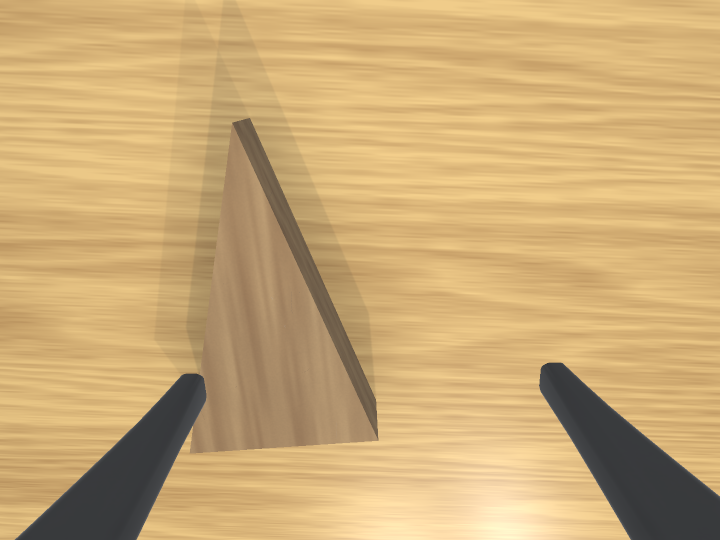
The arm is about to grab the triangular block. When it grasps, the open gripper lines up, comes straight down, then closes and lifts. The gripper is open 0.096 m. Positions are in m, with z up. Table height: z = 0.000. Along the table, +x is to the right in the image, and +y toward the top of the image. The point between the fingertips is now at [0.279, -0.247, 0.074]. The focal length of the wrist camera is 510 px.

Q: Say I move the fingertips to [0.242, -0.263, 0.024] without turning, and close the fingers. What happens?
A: It's held firmly, and lifts cleanly.

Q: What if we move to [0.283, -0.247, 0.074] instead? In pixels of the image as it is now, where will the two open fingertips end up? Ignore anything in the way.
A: [222, 387] and [556, 377]

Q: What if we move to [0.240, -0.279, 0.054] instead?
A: [118, 435] and [395, 427]

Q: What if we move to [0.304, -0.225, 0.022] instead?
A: [306, 256] and [567, 248]

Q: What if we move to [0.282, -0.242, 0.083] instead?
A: [207, 389] and [569, 378]

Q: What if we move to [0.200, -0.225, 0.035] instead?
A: [2, 269] and [281, 260]

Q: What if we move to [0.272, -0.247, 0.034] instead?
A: [218, 326] and [485, 318]

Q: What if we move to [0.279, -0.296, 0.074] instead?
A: [220, 518] and [521, 509]
